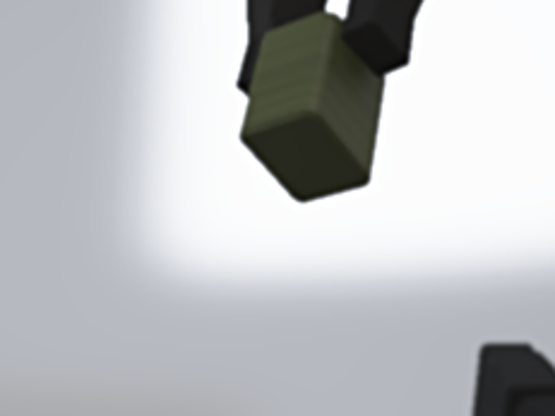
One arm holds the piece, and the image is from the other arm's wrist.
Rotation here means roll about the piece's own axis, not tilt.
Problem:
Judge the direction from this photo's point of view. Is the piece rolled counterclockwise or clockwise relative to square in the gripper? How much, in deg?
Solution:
6° clockwise
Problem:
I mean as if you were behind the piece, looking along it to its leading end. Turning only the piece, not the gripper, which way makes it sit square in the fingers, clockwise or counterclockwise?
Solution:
Clockwise
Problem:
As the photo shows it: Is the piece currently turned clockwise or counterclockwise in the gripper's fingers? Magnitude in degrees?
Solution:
6° clockwise
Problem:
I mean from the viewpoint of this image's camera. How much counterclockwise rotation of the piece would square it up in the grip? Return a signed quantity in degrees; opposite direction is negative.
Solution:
6
